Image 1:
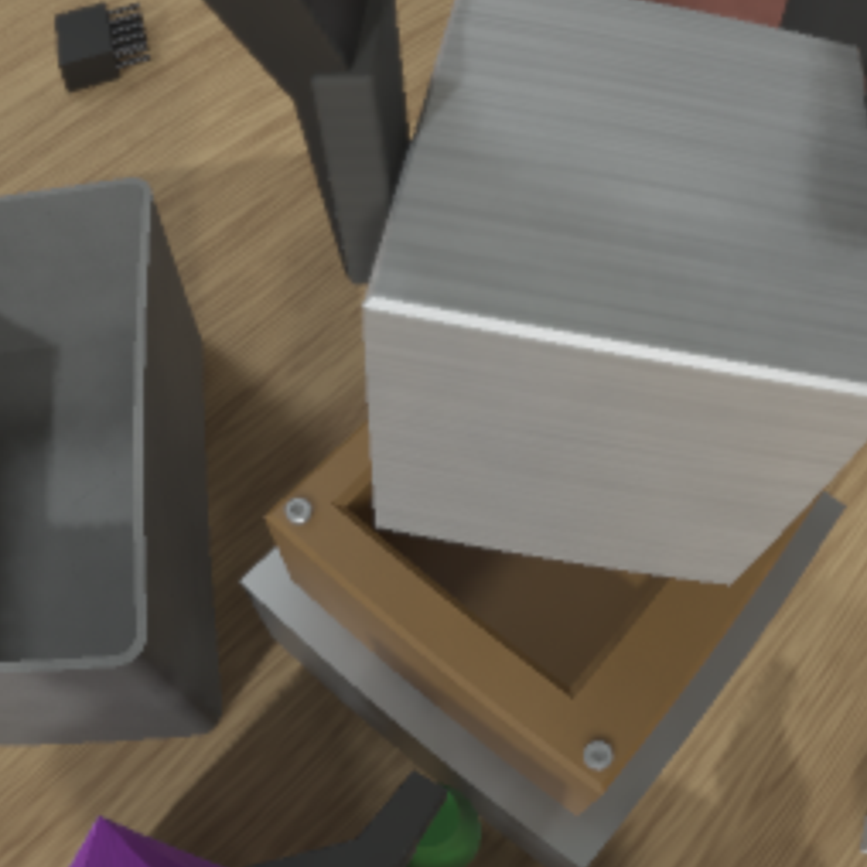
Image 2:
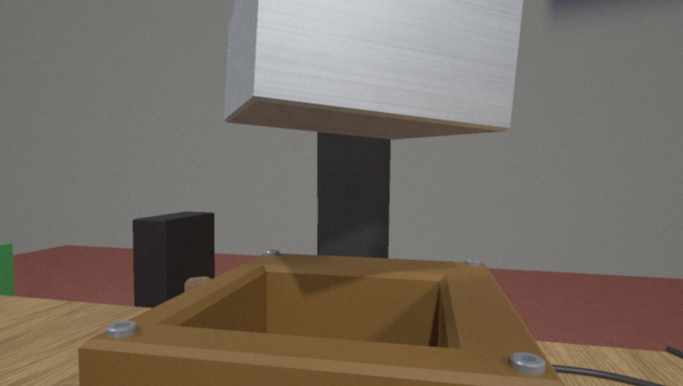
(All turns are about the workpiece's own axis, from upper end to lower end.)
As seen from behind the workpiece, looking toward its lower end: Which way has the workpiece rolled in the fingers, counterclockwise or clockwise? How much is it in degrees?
8 degrees clockwise

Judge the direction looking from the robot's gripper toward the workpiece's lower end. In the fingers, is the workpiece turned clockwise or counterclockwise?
clockwise

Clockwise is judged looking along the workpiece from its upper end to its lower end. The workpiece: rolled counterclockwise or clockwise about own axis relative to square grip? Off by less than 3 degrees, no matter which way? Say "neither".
clockwise
